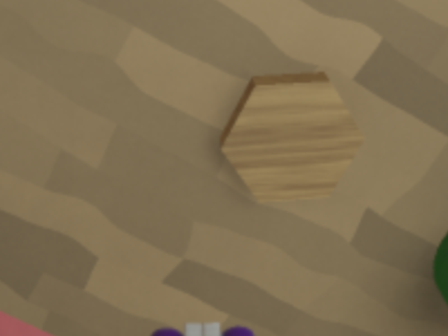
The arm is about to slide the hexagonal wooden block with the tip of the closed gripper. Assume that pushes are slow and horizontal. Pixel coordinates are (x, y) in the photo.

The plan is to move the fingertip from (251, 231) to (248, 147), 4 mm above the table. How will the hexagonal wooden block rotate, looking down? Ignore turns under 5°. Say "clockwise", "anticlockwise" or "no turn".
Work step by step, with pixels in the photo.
In the photo, it goes mostly up.
The center of mass is at (291, 138).
The push's line passes left of the center of mass.
Pushing up, left of the center of mass, turns it clockwise.
Answer: clockwise
